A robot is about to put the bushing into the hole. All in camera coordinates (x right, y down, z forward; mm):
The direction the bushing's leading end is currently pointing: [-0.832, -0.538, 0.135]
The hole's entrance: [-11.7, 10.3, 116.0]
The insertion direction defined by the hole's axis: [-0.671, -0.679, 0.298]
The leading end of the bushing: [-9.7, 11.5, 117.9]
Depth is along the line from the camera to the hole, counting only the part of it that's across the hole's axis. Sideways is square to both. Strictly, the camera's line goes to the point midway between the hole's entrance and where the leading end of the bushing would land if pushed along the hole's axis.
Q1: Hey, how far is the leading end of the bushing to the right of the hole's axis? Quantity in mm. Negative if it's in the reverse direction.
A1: 0.9
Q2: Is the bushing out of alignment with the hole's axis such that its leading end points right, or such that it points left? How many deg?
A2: 14° left
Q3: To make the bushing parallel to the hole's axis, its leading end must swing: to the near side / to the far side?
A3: Far side
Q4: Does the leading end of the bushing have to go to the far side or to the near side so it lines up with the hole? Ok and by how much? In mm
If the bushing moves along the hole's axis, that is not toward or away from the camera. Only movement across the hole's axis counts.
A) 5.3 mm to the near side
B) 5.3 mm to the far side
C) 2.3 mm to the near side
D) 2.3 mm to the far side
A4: C
